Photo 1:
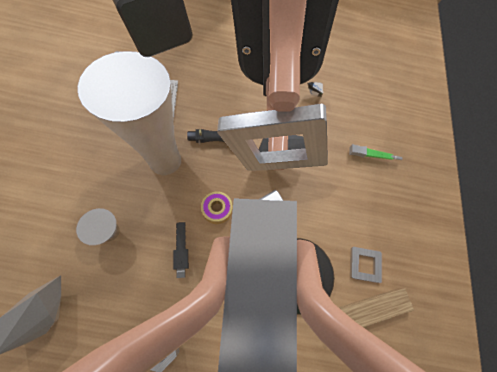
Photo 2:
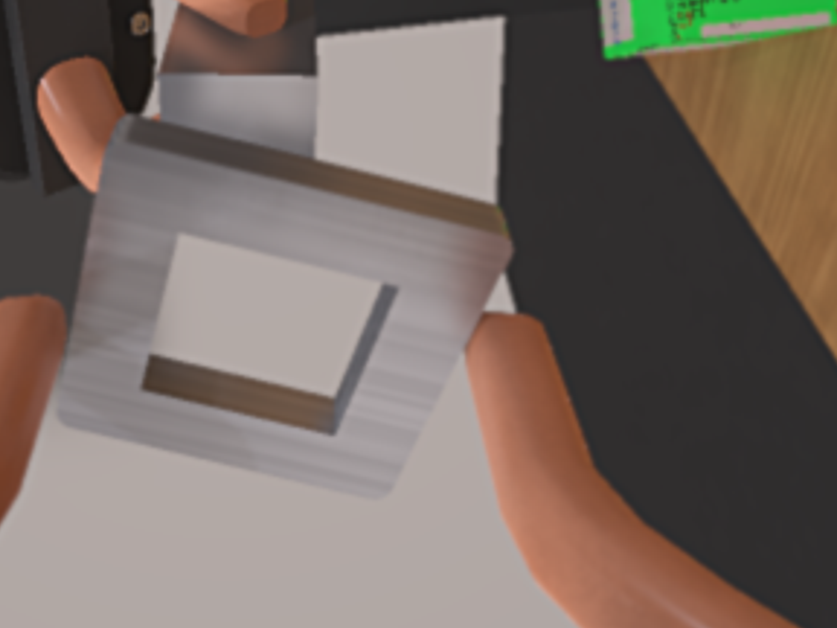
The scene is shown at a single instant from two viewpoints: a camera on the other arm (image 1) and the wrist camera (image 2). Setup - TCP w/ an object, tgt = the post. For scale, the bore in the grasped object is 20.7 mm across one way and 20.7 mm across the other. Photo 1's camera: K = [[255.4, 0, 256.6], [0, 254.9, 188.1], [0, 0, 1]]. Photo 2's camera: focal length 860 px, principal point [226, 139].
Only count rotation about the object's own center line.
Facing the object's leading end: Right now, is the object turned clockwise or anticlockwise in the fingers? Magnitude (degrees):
Anticlockwise, 13.5°
